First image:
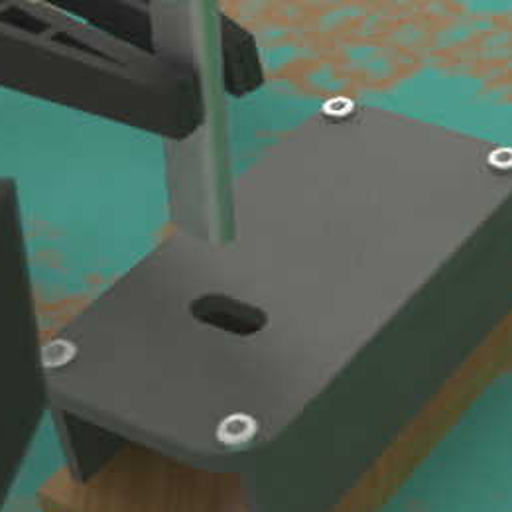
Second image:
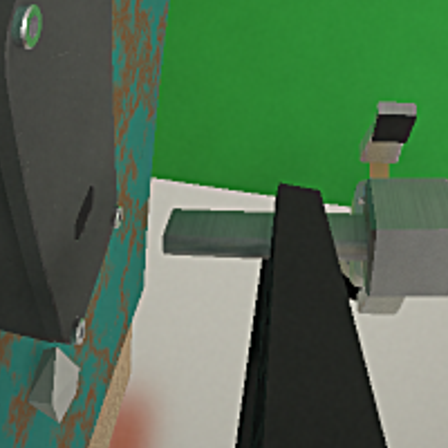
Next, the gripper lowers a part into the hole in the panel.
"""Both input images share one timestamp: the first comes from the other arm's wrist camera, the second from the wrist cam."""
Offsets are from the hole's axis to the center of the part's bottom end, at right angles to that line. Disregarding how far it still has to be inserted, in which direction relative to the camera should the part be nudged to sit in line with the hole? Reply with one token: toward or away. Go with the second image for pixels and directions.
toward
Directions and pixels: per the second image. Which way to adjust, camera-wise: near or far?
Near.
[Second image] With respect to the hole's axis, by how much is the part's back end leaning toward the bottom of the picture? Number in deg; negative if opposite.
-6
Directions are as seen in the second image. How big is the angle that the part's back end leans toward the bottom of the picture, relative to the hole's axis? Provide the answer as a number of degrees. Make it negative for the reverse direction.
-6
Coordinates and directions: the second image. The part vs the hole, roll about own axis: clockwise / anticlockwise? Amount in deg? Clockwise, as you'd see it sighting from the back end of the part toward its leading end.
9° clockwise
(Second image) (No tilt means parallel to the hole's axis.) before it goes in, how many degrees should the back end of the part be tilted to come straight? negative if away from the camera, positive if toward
-8°
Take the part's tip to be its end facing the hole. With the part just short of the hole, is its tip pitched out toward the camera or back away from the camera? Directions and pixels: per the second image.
Back away from the camera
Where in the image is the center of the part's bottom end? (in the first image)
[202, 227]
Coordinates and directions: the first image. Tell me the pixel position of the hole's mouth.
[227, 313]
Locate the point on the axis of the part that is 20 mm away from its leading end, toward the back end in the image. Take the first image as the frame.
[193, 115]
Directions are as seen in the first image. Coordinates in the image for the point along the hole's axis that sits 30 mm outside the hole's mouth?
[195, 170]
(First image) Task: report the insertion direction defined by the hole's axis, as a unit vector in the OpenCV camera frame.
[0.06, 0.82, 0.58]
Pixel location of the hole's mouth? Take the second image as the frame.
[85, 212]
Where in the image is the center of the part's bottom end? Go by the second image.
[169, 230]
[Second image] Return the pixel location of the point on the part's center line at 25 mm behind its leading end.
[281, 235]
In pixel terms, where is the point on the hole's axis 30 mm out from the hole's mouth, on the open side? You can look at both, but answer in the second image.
[216, 234]
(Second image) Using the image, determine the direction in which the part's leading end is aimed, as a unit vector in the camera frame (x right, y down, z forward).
[-1.00, -0.02, 0.04]
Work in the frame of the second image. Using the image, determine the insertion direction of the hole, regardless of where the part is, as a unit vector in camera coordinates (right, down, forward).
[-0.99, -0.15, -0.08]
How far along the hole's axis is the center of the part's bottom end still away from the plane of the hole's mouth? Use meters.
0.0195 m
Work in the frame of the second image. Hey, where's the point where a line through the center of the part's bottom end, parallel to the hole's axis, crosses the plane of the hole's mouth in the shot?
[86, 216]
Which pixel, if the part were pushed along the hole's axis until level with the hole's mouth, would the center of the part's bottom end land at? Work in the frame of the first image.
[223, 318]
